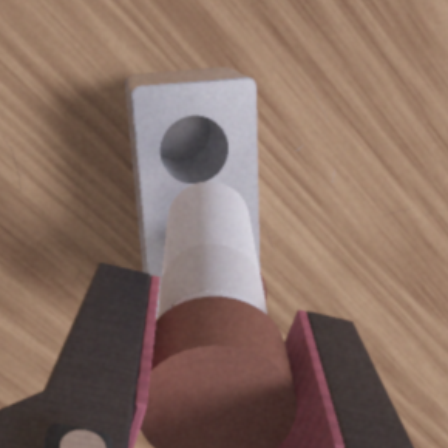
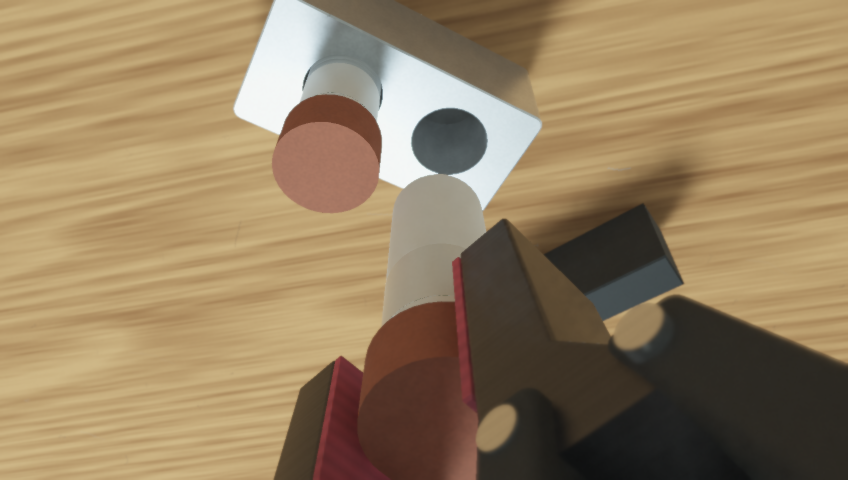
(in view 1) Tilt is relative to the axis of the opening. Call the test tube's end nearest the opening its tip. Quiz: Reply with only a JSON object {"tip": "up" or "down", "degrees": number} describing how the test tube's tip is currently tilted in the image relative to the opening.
{"tip": "up", "degrees": 5}
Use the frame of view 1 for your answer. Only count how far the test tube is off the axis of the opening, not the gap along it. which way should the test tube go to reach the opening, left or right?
right
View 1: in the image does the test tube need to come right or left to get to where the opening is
right
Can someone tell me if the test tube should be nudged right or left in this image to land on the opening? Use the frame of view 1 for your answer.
It should be nudged right.
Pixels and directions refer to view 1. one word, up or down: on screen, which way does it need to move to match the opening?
up
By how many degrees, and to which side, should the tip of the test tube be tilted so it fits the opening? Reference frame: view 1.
10° to the left
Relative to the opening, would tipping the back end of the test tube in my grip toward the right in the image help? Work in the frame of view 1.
Yes
